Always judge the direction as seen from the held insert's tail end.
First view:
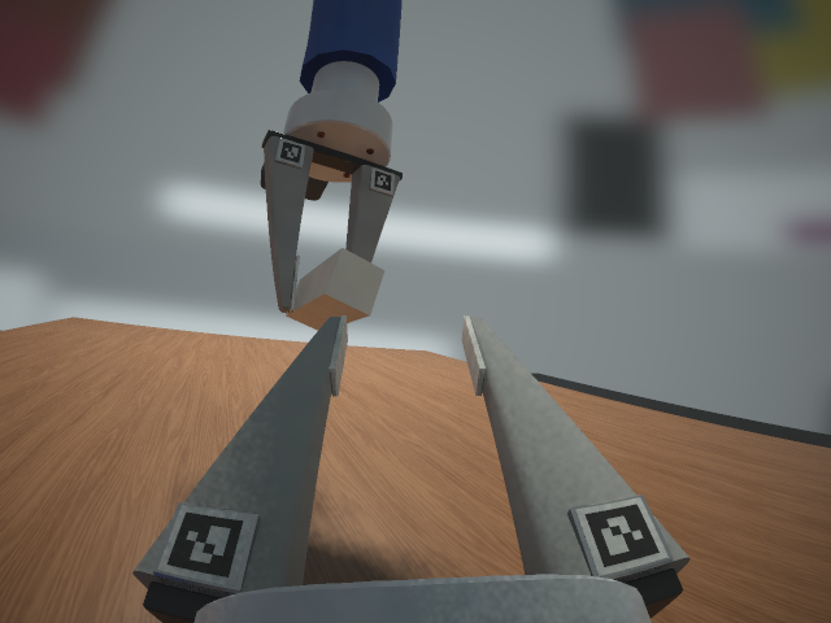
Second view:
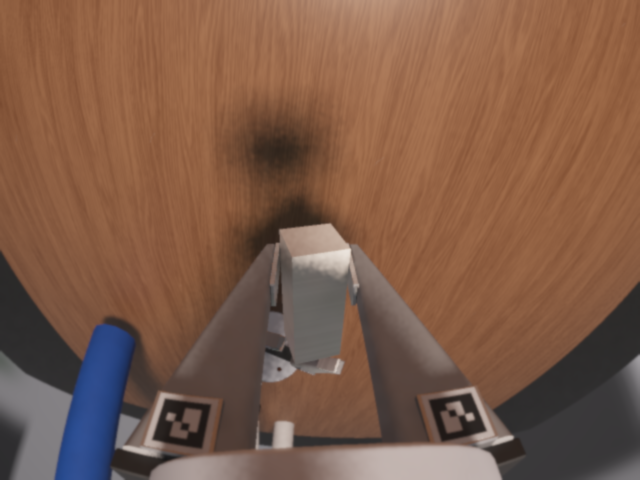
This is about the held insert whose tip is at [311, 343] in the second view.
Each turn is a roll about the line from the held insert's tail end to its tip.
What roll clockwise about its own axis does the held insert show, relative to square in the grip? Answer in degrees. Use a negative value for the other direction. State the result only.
-15.4
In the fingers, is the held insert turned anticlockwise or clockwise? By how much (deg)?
15.4° anticlockwise
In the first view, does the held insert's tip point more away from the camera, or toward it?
toward
